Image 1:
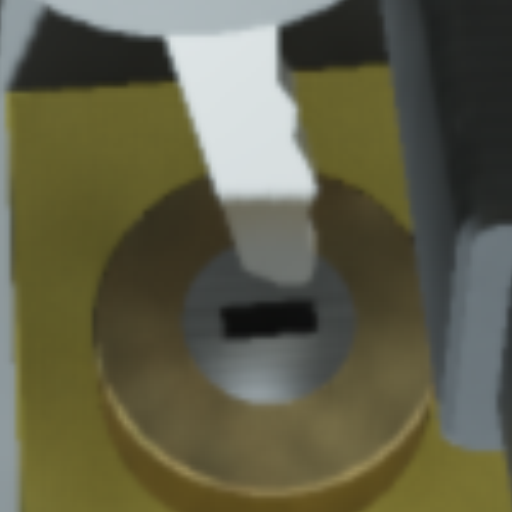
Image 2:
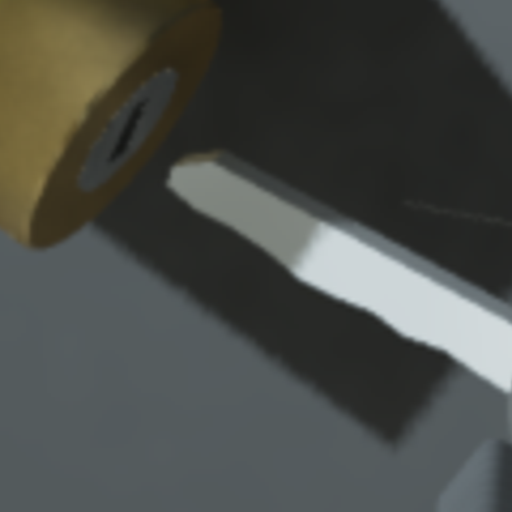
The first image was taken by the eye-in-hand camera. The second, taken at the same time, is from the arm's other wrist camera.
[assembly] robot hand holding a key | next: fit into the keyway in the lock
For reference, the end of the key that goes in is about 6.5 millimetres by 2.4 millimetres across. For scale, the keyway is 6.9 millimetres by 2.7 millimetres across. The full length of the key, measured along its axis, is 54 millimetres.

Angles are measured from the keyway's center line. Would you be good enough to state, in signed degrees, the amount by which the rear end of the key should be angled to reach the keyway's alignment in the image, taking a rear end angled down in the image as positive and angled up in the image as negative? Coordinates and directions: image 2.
+8.4°
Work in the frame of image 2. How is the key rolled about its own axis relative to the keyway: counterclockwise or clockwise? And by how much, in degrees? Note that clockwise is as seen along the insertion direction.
Clockwise, 3.9°
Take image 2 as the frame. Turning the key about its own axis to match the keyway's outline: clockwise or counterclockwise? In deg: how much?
Counterclockwise, 3.9°
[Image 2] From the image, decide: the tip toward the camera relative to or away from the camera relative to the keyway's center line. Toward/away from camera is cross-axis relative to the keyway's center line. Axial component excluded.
Away
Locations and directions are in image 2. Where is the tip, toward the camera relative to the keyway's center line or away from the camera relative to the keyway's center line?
Away
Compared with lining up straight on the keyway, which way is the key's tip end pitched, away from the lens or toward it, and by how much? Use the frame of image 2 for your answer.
Away from the lens, 4.1°
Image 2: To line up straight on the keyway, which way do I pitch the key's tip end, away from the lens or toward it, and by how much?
Toward the lens, 4.1°
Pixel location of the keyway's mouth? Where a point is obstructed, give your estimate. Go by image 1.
x=269, y=319
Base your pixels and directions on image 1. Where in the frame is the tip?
x=294, y=268
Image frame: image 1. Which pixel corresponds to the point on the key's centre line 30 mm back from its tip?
x=229, y=41
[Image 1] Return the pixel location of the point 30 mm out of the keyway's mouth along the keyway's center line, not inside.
x=281, y=118
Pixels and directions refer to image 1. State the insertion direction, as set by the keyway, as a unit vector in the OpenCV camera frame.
[-0.02, 0.56, 0.83]
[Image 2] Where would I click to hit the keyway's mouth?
x=128, y=130
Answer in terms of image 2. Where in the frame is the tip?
x=177, y=170
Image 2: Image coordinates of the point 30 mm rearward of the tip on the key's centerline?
x=489, y=339
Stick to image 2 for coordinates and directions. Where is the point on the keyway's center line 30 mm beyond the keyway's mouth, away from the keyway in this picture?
x=420, y=348
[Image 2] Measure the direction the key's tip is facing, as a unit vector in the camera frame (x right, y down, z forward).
[-0.88, -0.48, -0.04]
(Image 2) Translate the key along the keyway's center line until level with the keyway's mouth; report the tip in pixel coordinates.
x=132, y=136
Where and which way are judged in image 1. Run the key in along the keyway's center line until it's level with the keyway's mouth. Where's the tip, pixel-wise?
x=292, y=294
